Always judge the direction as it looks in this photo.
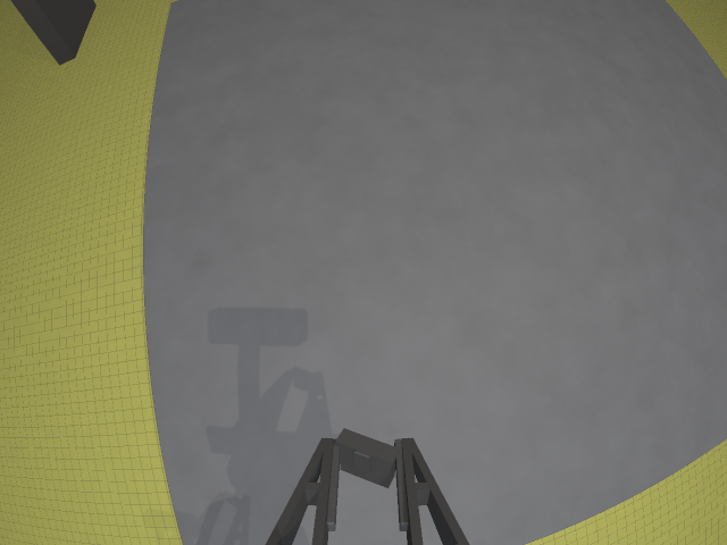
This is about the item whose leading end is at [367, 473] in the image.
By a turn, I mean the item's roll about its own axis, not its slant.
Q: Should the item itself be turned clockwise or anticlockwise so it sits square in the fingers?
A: Anticlockwise
